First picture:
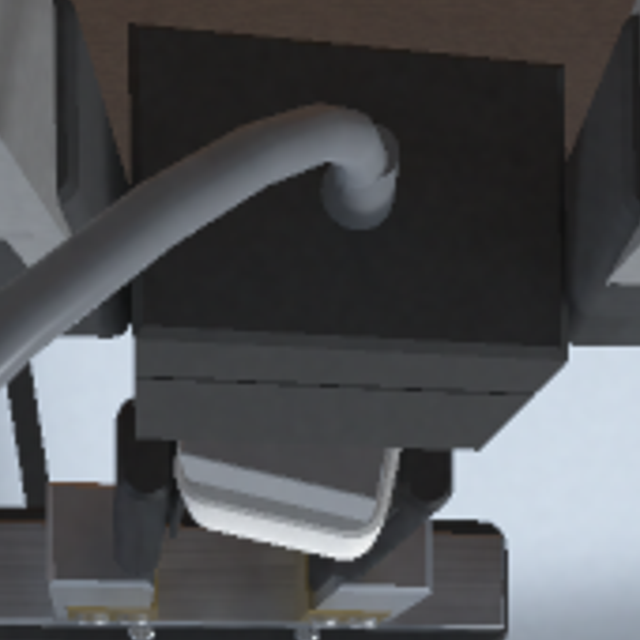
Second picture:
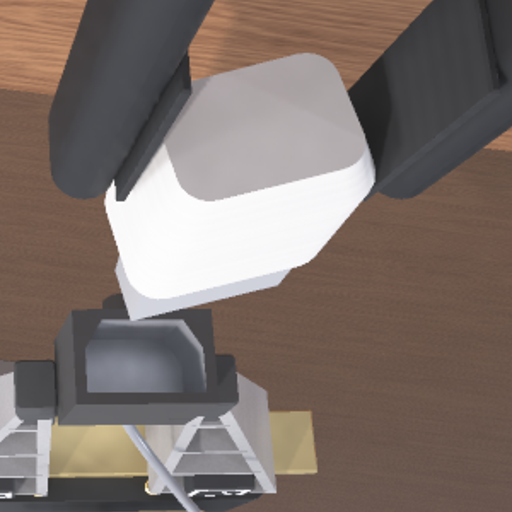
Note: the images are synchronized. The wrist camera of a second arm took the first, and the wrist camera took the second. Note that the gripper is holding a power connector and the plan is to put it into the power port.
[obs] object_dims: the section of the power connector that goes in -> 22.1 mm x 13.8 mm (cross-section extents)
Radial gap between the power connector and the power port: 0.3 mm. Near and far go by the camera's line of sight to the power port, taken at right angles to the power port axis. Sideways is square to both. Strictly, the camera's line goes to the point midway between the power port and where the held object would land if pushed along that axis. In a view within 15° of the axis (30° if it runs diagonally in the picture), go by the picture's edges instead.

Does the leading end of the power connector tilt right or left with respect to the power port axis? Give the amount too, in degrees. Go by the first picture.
4 deg left
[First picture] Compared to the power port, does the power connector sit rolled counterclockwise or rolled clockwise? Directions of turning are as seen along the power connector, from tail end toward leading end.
counterclockwise
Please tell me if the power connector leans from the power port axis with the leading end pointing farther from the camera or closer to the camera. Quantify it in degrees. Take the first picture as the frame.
4 deg closer
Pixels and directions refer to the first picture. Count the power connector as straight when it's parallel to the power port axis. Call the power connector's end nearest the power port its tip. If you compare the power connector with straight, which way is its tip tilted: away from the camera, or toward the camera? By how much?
Toward the camera, 4 degrees
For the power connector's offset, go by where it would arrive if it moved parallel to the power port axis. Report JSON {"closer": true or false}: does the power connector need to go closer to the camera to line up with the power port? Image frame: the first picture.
{"closer": true}
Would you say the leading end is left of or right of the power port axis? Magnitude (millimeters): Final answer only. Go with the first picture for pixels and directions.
1 mm right
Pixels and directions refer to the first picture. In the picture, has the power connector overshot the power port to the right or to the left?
It has overshot to the right.
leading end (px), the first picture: (292, 416)
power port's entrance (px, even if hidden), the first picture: (310, 325)
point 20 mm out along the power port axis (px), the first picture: (285, 393)
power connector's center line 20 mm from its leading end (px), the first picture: (290, 452)
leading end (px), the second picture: (189, 261)
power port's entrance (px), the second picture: (144, 355)
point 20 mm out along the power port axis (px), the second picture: (171, 329)
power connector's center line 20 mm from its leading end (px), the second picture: (217, 207)
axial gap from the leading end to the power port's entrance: 44 mm
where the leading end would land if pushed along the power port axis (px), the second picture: (127, 335)
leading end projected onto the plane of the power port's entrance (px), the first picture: (347, 275)
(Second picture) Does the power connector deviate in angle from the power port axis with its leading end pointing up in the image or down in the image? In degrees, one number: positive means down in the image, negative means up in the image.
2
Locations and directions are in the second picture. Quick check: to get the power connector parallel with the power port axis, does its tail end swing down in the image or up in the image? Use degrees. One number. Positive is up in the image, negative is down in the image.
-2
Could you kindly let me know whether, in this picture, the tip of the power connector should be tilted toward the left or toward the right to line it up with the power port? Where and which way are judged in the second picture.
The tip should be tilted toward the left.
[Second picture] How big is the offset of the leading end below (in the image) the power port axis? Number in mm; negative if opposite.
-4
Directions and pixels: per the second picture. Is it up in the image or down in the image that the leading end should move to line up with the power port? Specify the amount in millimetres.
4 mm down
